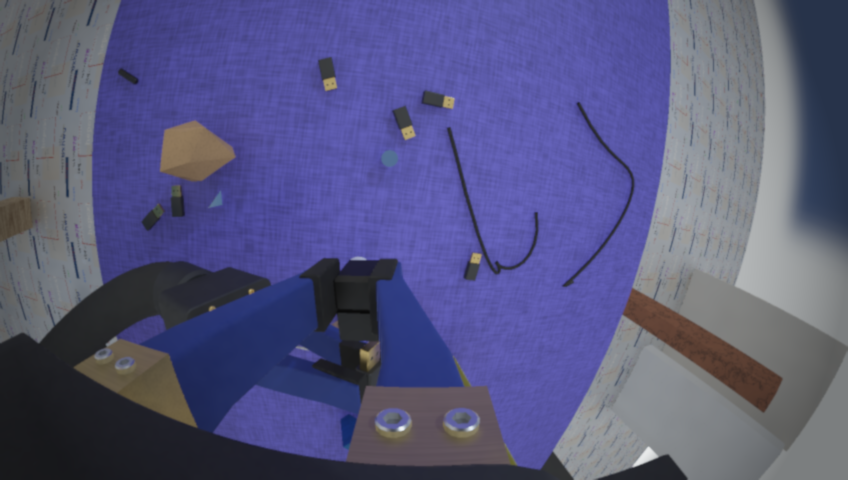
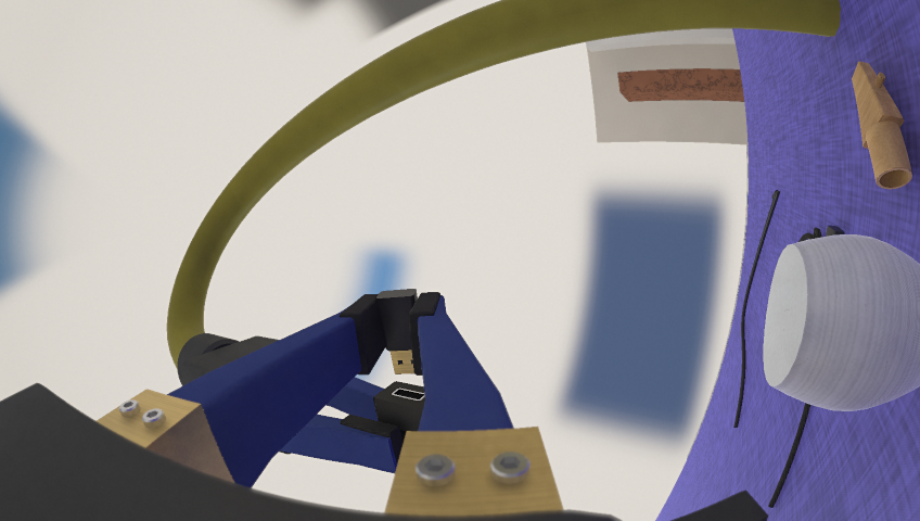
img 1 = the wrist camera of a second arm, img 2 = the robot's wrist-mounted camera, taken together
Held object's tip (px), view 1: [370, 344]
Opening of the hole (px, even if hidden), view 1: [363, 326]
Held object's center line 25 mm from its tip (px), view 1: [368, 384]
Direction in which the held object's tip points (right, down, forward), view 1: [0.12, -0.97, -0.23]
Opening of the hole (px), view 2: [408, 394]
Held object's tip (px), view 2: [409, 371]
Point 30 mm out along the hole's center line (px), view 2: [402, 325]
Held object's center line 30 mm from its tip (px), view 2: [398, 302]
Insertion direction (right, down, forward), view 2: [0.04, 0.99, 0.12]
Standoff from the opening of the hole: 9.6 mm
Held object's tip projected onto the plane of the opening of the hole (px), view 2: [412, 391]
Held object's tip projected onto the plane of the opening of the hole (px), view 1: [369, 326]
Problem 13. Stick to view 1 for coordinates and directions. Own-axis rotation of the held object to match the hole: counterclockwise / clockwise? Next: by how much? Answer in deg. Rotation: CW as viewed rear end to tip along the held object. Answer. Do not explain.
Clockwise, 21°
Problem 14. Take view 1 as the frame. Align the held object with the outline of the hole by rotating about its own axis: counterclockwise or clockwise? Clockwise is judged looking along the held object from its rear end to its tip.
Clockwise
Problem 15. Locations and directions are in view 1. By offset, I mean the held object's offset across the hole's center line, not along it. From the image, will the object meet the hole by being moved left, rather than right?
Yes
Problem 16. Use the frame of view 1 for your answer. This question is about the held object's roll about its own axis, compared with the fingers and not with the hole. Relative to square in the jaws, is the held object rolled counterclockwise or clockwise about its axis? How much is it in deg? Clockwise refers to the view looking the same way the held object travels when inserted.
0°
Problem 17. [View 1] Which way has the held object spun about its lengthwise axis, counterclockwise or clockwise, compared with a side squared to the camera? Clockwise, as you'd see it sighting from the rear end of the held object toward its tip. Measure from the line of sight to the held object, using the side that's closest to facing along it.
Counterclockwise
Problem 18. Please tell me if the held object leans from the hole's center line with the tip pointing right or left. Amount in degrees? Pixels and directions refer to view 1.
Right, 7°
